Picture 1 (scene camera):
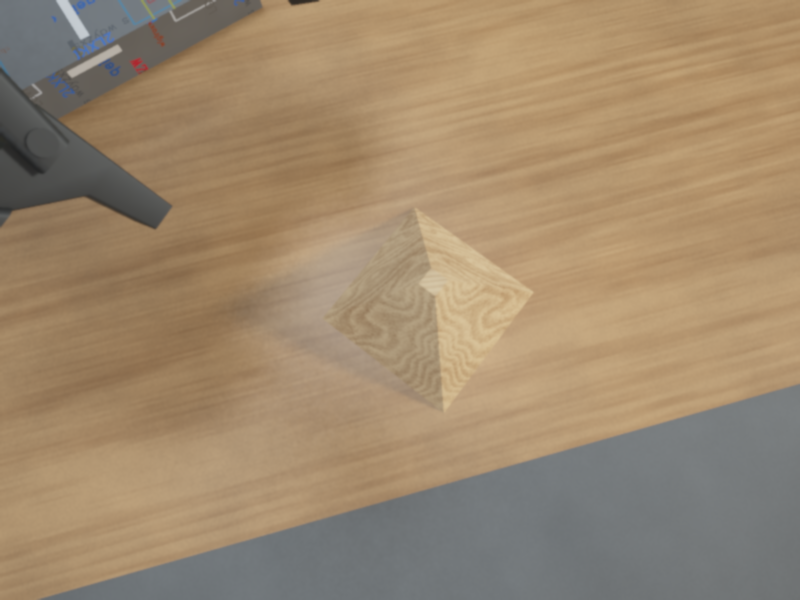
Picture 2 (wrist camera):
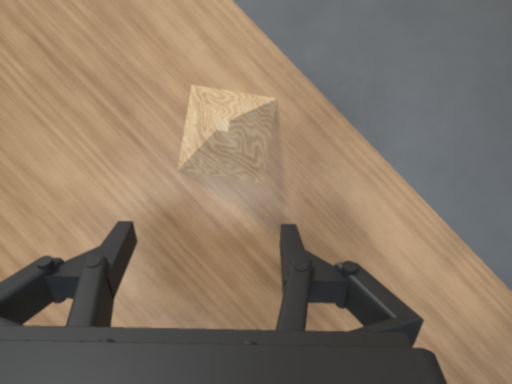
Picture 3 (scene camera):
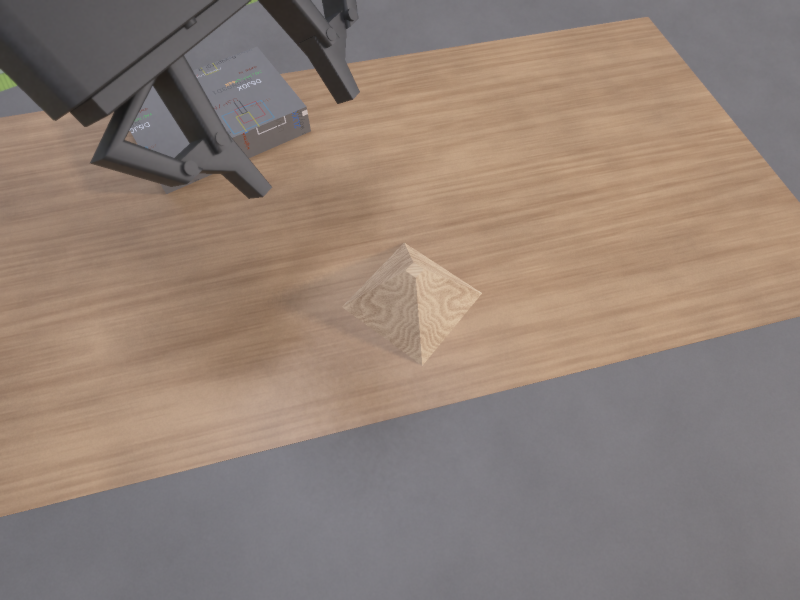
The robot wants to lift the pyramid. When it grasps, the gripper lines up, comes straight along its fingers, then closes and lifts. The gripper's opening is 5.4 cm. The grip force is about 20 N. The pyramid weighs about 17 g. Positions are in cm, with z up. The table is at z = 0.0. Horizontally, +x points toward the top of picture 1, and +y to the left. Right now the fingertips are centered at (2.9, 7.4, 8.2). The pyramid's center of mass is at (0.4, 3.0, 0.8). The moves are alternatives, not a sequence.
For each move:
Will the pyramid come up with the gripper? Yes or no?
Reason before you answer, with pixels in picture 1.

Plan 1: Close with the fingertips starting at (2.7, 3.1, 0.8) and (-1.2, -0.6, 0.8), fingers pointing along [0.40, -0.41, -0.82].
Open fingertips: (425, 233) and (545, 348)
Their height above the table: 0.8 cm
Way in: a finger hits the pyramid at (407, 245).
Answer: No

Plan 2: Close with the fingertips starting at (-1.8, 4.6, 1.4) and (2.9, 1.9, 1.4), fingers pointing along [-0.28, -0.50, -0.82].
Open fingertips: (379, 365) and (462, 221)
Their height above the table: 1.4 cm
Way in: clear.
The fingers overlap it by 1.2 cm from their tips.
They meet a corner or a slope.
That's too steep for friction to hold.
Answer: No
